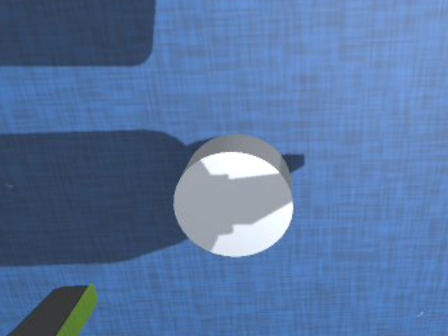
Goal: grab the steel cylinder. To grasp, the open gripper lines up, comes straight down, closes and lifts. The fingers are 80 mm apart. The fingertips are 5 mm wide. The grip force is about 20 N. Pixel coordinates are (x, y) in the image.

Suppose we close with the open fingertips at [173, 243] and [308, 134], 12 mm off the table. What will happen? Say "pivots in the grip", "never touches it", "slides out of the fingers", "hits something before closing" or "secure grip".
secure grip
